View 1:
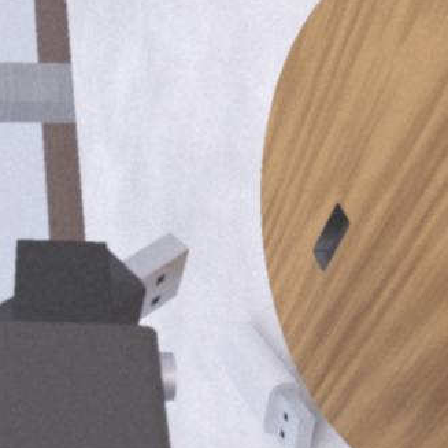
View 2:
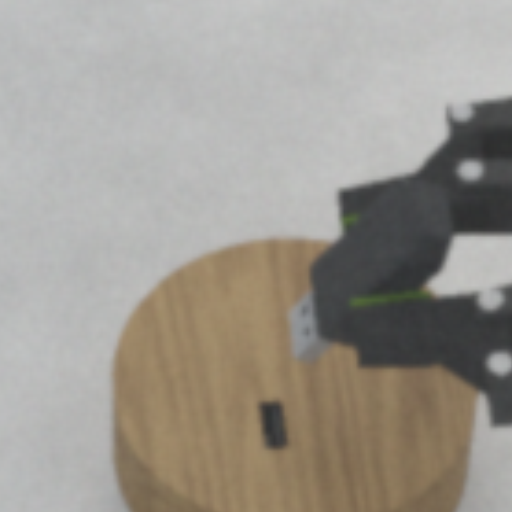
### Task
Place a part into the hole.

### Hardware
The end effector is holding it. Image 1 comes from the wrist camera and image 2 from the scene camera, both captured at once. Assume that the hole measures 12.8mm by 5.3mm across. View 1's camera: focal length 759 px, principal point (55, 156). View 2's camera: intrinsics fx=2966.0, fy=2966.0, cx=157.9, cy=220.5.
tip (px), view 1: (174, 263)
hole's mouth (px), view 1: (330, 237)
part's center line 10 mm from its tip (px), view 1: (127, 293)
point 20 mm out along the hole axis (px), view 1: (220, 240)
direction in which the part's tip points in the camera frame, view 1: [0.79, -0.39, 0.48]
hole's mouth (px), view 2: (273, 424)
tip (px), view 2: (300, 338)
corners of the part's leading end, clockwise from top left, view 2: (288, 311), (306, 316), (312, 364), (293, 359)
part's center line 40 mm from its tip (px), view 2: (410, 233)
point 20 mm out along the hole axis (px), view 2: (276, 367)
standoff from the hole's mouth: 29.3 mm
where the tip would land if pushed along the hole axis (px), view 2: (295, 423)
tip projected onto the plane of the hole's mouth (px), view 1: (341, 258)
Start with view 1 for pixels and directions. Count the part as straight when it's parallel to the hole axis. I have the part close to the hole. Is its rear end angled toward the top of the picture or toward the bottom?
Bottom
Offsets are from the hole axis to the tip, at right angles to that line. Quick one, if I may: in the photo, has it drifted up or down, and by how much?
Down, 3.6 mm
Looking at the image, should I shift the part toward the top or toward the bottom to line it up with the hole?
Shift it toward the top of the image.
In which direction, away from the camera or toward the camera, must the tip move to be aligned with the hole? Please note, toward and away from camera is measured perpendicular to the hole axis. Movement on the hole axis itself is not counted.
away
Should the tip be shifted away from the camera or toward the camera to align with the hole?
away
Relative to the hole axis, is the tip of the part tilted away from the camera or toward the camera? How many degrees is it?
away, 17°
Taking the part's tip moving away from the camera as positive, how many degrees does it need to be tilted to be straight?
-17°
